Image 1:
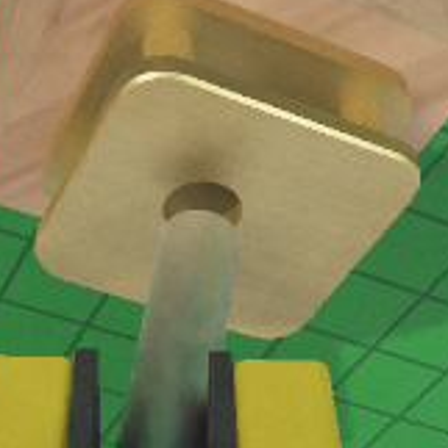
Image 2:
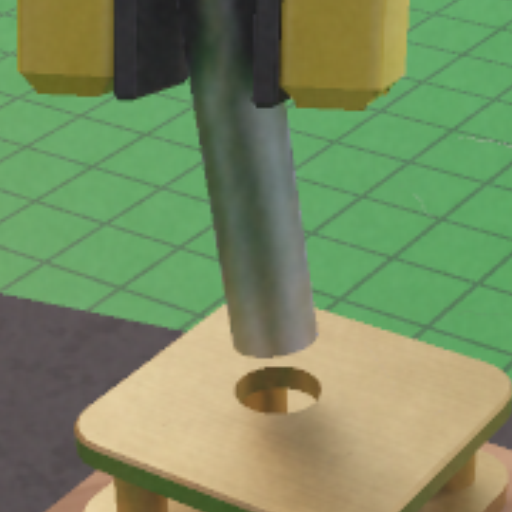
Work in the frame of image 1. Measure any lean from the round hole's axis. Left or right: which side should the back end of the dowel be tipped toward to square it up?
Right

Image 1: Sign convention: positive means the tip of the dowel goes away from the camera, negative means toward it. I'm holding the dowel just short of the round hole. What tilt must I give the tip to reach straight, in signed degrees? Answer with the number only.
-6

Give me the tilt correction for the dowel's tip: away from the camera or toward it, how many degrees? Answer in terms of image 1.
Toward the camera, 6°

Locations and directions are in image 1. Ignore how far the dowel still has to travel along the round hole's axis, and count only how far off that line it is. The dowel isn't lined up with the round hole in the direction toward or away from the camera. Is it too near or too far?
Too near

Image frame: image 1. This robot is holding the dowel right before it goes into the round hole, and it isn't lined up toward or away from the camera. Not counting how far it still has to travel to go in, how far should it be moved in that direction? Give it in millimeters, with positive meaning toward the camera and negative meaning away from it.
-0.9 mm

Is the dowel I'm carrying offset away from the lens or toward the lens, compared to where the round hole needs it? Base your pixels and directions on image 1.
It's offset toward the lens.
